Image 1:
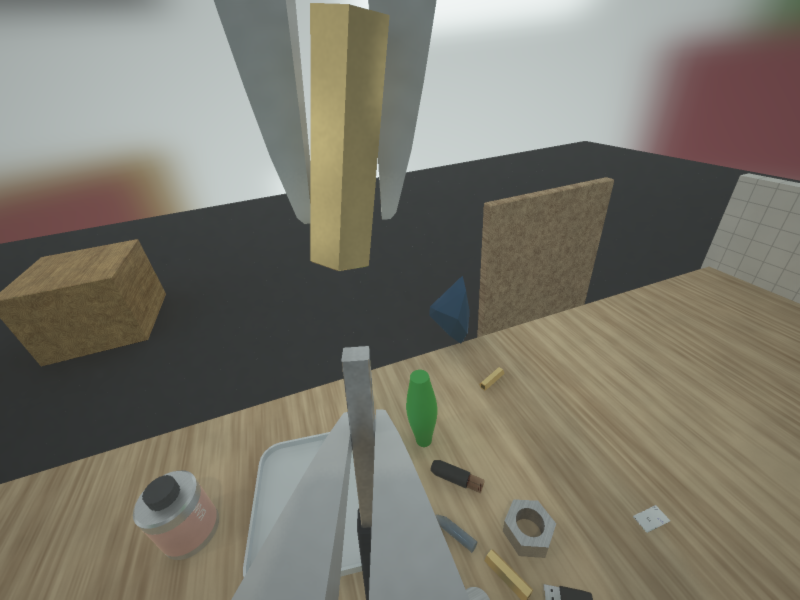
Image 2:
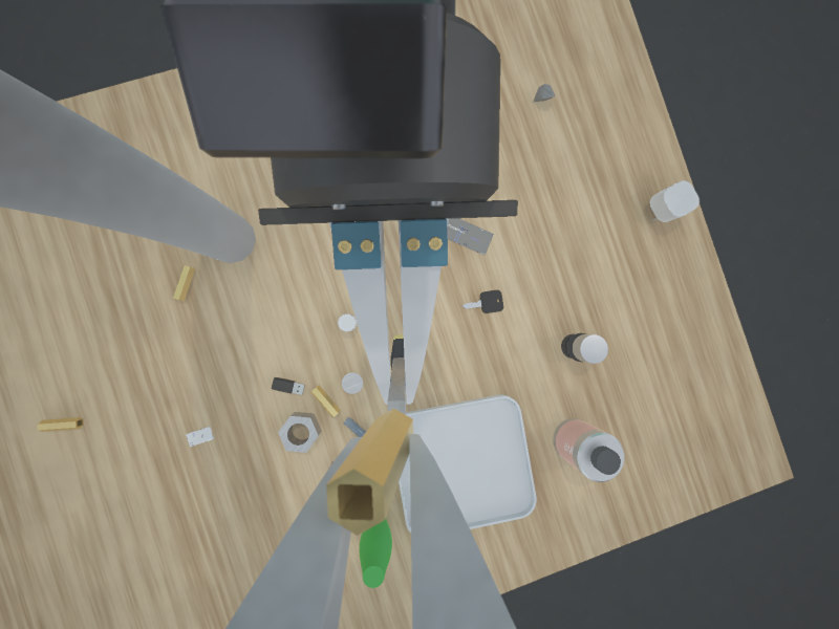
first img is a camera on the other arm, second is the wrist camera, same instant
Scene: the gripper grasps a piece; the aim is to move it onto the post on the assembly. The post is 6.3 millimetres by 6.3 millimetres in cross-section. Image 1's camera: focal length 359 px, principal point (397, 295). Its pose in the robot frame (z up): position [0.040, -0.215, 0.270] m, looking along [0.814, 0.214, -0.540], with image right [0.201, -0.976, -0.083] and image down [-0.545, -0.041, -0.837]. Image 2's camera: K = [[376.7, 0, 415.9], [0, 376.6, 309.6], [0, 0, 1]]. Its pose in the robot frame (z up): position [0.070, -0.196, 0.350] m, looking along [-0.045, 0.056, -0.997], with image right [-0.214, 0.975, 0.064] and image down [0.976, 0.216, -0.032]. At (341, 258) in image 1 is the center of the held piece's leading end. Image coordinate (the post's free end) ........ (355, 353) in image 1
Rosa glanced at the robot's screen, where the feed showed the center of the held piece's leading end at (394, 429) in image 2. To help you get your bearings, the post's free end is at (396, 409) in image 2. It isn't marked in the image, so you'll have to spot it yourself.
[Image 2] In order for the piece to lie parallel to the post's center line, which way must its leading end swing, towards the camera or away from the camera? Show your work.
Leading end at (394, 429)
30 mm back along its center line: (368, 478)
If it were straight, that would be at (390, 494)
The difference has a component of 13.3 px towards the camera
At about 4.32 px/mm, that's 13.3 / 4.32 = 3.1 mm
Its rear end leans asin(3.1 / 30) = 6° that way, so its leading end points away from the camera
So: Towards
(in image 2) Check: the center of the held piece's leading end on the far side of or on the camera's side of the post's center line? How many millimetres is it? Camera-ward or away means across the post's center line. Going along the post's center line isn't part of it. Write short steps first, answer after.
Image 2: leading end at (394, 429), post at (396, 409)
Image 1: leading end at (341, 258), post at (355, 353)
Let g be the gap along the axis, d the offset away from image 2's camera, and s the offset to the right in image 2
s ≈ -0.1 mm
In image 2 it looks 5.7 mm out along the axis: 0.4 g + 0.92 d = 5.7
In image 1 it looks 19.2 mm out along the axis: 0.86 g + 0.5 d + 0.11 s = 19.2
Solving: g = 25.1 mm, d = -4.7 mm
So: Camera's side, 4.7 mm
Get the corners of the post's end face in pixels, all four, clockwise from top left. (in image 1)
(343, 347), (369, 346), (368, 359), (341, 361)
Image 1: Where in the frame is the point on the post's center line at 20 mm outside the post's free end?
(347, 274)
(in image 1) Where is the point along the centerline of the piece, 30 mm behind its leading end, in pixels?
(348, 86)
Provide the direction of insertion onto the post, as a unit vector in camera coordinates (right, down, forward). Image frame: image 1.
[0.04, 0.92, 0.38]
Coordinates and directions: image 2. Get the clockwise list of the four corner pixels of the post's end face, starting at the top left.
(387, 401), (404, 400), (405, 417), (388, 418)
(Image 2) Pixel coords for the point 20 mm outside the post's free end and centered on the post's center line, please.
(394, 435)
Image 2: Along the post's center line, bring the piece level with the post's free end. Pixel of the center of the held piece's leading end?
(397, 397)
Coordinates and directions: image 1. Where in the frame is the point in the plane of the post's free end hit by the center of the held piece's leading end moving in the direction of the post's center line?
(352, 364)
